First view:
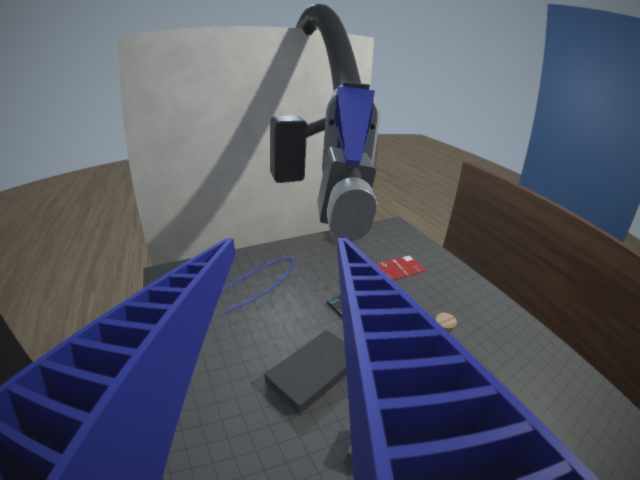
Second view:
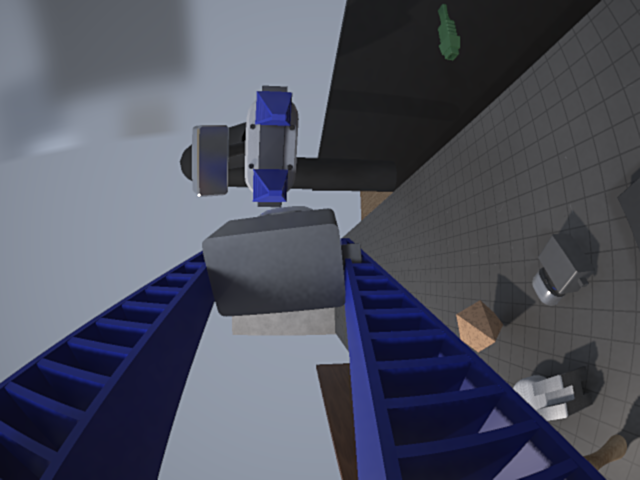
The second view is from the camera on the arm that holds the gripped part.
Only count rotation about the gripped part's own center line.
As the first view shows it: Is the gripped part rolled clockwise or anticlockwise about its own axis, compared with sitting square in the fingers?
Clockwise
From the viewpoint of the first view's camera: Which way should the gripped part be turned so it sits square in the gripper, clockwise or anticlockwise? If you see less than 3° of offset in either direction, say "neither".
Anticlockwise
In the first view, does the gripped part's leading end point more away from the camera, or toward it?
Toward
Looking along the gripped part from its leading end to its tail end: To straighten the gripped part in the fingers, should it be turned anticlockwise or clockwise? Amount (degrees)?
7° anticlockwise
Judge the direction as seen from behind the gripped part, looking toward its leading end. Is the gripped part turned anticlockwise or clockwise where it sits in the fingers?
Anticlockwise
